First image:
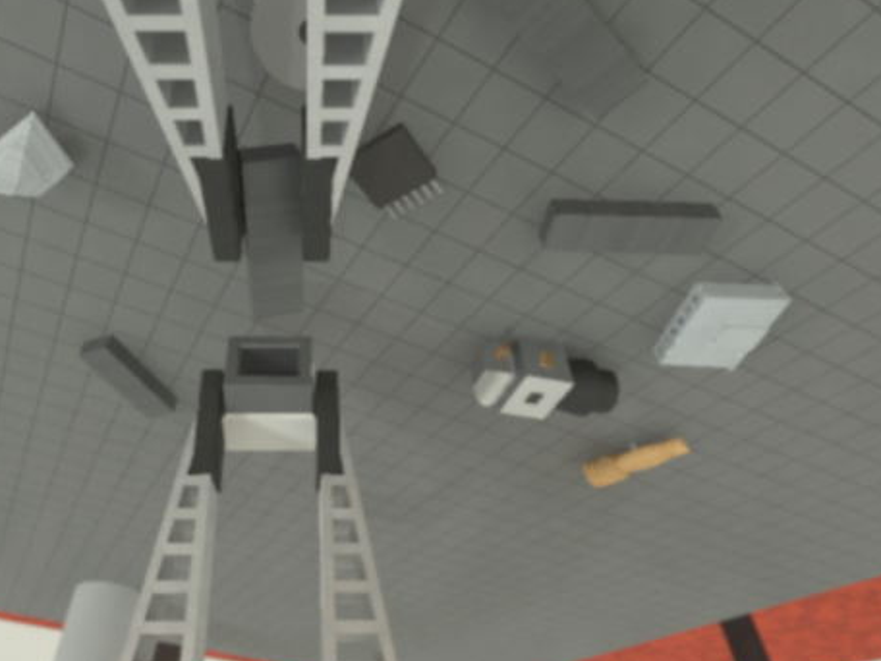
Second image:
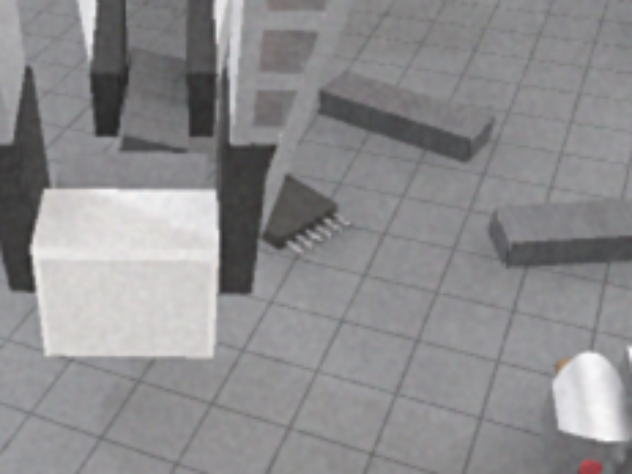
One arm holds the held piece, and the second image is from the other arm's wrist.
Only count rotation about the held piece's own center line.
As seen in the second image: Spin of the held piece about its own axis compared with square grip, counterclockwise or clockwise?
Clockwise

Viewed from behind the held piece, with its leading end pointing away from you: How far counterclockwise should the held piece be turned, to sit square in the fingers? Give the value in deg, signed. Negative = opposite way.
-14

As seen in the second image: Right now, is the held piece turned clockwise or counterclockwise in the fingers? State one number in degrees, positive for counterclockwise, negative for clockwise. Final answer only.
-14

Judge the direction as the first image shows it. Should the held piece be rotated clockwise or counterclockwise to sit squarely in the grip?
Clockwise
